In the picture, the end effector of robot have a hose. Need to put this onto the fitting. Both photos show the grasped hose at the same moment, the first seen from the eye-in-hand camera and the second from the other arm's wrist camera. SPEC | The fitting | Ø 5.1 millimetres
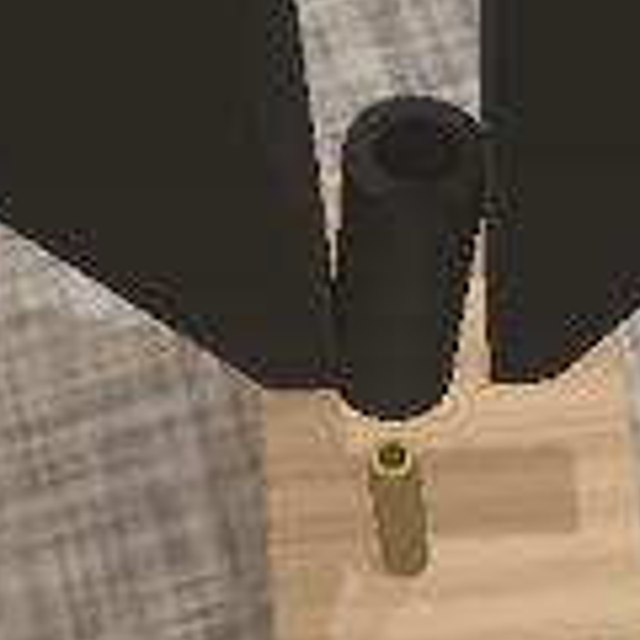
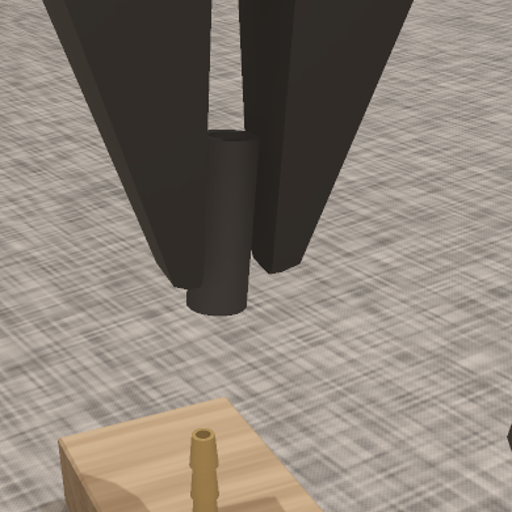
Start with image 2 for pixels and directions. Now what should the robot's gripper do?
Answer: Tilt the hose's top 4° to the left and 8° nearer to the camera, pivoting on its lower end. Move the hose 2 mm to the left and 4 mm further from the camera. Then slide it straight on.
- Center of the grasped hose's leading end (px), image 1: (391, 370)
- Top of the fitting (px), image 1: (392, 456)
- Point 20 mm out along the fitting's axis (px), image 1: (378, 356)
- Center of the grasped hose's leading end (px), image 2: (216, 306)
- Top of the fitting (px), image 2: (203, 434)
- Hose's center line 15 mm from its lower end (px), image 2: (222, 208)
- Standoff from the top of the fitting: 26 mm
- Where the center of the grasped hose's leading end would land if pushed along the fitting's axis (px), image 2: (218, 446)
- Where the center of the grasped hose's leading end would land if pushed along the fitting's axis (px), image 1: (406, 499)
